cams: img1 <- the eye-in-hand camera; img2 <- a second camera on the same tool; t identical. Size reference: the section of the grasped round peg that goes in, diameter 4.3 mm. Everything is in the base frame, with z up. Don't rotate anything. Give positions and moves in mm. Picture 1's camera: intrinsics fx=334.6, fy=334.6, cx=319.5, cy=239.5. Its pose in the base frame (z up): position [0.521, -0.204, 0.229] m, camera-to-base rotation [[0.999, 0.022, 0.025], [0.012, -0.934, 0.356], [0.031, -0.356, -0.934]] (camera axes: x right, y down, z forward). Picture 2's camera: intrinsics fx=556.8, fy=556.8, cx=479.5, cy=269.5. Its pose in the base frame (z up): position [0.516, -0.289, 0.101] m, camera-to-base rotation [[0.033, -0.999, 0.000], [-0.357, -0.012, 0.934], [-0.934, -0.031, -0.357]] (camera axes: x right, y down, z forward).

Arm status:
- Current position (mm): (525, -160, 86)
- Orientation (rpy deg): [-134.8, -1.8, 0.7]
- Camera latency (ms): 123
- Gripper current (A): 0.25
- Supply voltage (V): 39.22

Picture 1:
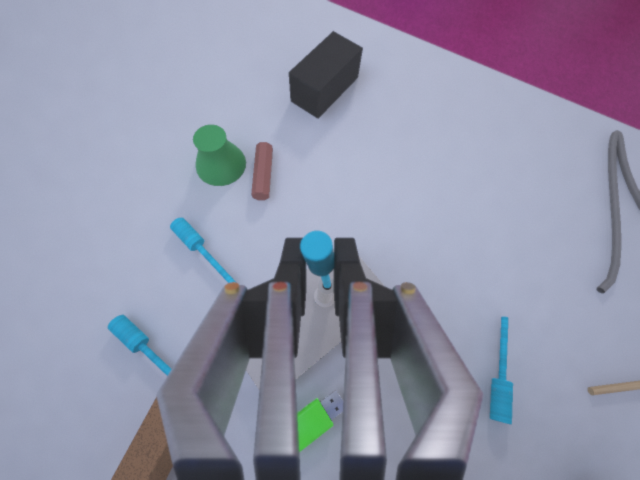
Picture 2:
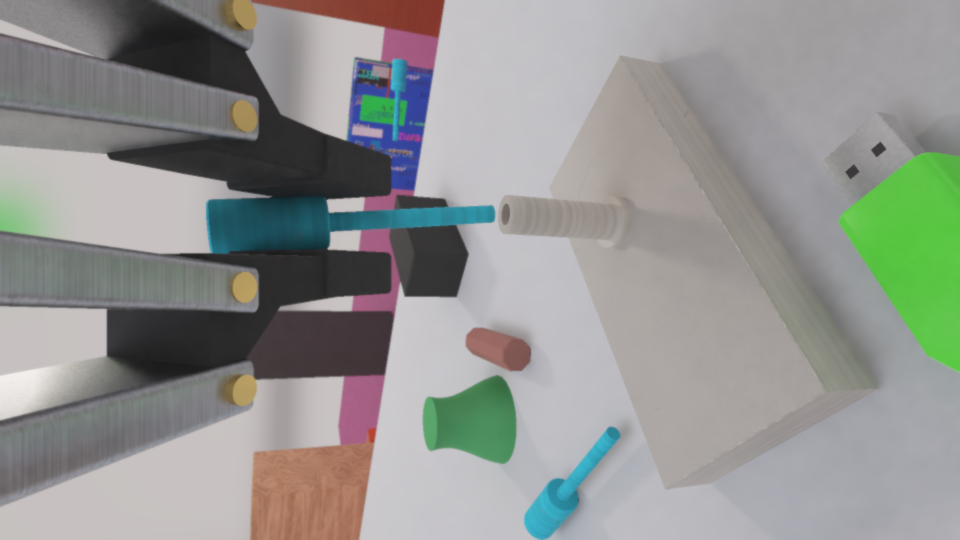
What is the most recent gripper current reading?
0.25 A
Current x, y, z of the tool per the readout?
(525, -160, 86)
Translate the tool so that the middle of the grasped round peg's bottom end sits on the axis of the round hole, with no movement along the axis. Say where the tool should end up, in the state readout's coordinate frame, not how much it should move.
(525, -160, 86)
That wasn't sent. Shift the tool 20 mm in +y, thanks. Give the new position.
(525, -140, 86)
